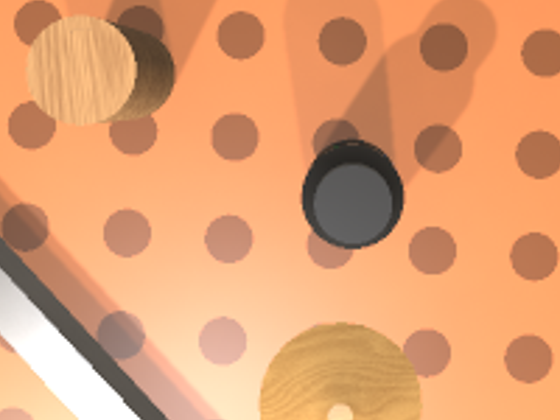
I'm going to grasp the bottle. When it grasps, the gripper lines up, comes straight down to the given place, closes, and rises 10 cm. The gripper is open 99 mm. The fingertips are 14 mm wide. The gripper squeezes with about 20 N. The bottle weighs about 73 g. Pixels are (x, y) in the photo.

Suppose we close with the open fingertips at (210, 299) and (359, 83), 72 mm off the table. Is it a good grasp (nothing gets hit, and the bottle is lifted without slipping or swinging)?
No
